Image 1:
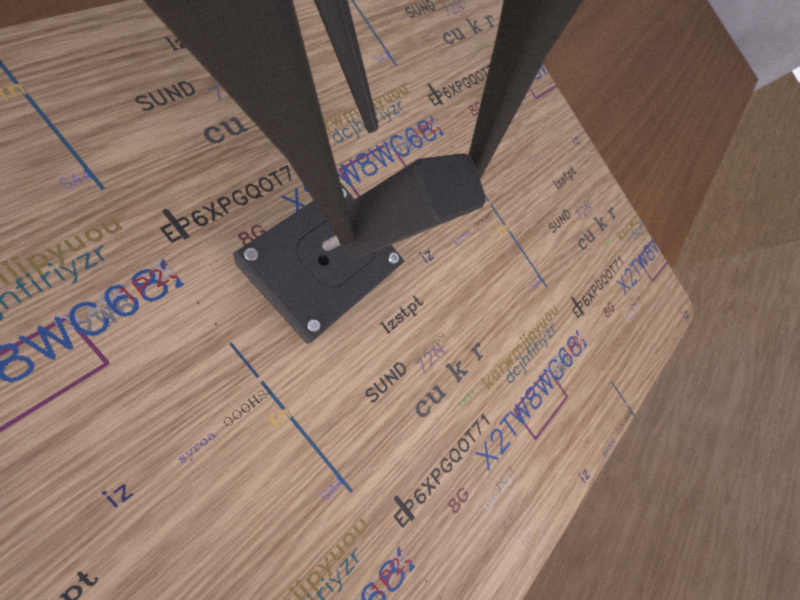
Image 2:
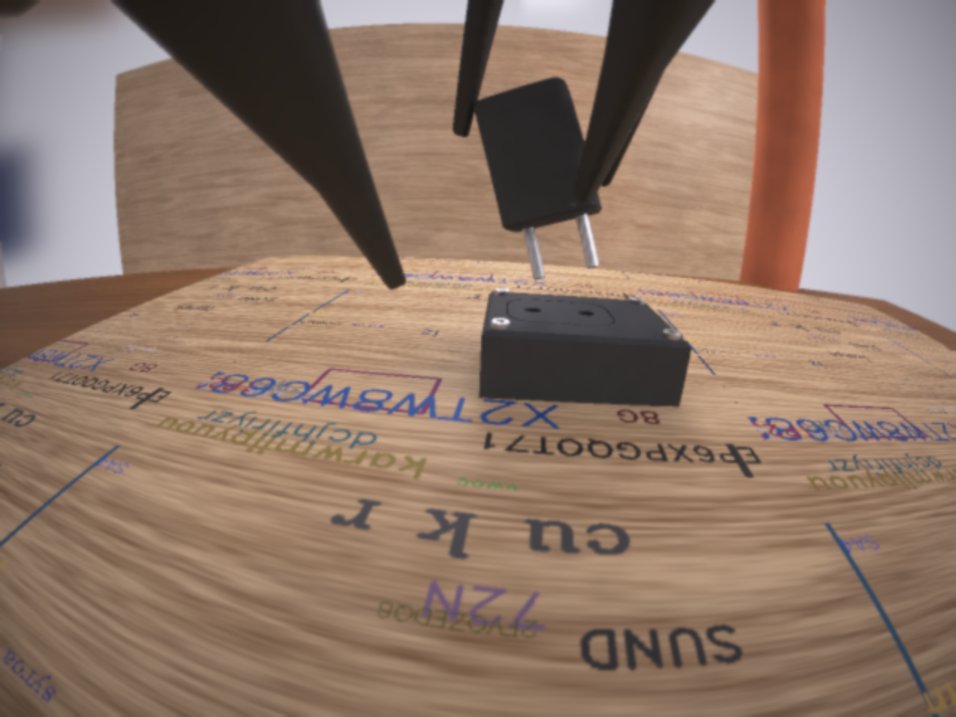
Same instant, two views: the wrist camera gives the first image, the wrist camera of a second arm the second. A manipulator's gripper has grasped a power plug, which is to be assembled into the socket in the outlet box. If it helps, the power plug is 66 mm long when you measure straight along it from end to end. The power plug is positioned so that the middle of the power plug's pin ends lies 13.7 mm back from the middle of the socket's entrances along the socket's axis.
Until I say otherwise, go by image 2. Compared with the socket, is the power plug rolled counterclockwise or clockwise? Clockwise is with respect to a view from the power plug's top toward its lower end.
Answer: clockwise
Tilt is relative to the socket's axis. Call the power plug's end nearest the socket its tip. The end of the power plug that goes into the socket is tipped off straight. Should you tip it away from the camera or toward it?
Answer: away
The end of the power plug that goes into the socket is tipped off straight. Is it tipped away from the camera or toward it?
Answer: toward
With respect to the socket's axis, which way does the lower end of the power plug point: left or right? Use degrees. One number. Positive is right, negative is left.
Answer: 17
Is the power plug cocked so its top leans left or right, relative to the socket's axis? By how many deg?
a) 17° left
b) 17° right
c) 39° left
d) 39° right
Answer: a
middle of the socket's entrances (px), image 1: [338, 249]
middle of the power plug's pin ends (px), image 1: [342, 241]
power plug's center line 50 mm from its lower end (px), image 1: [419, 202]
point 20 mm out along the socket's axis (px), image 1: [347, 235]
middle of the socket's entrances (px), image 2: [559, 311]
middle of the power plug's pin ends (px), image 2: [566, 273]
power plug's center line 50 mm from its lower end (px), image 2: [532, 136]
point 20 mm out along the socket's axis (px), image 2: [564, 254]
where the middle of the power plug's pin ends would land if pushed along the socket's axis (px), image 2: [562, 311]
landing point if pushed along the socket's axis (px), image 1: [336, 250]
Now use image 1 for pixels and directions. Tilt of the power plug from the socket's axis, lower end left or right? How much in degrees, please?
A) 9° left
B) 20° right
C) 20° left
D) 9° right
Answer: C
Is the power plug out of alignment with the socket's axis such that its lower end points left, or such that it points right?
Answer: left
